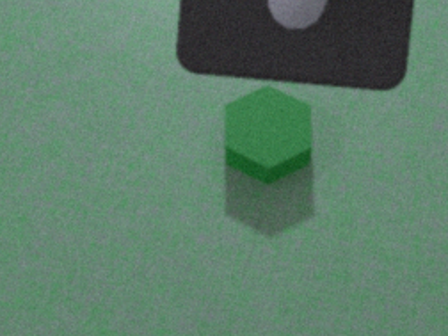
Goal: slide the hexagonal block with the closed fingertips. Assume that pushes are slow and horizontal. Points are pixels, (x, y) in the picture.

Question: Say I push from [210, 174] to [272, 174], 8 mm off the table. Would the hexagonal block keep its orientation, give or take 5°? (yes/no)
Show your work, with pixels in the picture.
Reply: In the picture, it goes mostly right.
The center of mass is at [267, 134].
The push's line passes below the center of mass.
Pushing right, below the center of mass, turns it counterclockwise.
Answer: no
